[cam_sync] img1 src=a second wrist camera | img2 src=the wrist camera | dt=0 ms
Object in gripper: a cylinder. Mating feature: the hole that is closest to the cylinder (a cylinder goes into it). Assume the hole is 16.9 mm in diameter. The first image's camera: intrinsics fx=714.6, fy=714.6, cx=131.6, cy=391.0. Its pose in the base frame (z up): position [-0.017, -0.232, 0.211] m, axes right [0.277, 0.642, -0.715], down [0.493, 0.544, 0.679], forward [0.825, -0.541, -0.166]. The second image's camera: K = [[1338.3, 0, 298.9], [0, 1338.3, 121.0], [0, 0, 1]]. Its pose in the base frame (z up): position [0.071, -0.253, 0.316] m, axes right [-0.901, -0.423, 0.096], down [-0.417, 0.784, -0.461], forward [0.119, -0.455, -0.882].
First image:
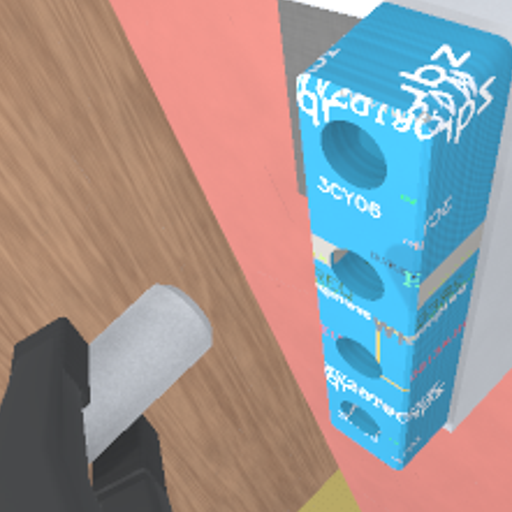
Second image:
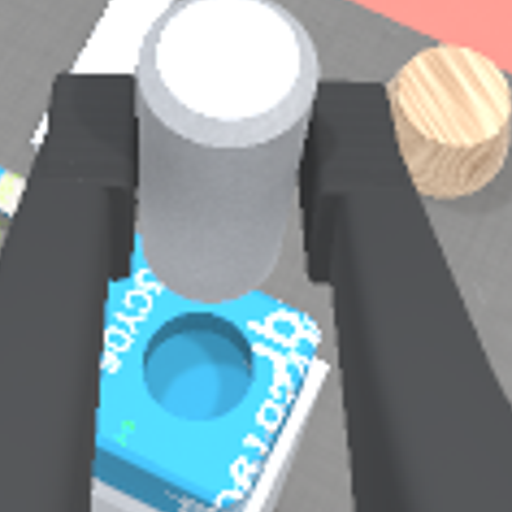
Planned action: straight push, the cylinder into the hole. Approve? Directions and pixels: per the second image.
Yes. It's lined up and straight, so guide it straight in.
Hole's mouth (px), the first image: (352, 155)
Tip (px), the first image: (188, 310)
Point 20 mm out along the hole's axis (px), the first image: (287, 217)
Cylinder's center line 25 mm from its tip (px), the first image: (95, 397)
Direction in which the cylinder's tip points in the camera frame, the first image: [0.71, -0.68, 0.17]
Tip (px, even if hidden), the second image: (210, 242)
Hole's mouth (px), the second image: (198, 365)
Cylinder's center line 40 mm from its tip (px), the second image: (226, 78)
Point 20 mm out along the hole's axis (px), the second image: (203, 321)
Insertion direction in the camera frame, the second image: [-0.10, 0.46, 0.88]
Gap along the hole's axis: 48.3 mm
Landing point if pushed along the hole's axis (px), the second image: (198, 365)
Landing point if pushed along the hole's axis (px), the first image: (352, 155)
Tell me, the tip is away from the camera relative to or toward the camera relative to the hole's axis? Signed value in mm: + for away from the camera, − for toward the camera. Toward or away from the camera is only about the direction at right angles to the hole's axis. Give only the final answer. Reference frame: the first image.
0.1
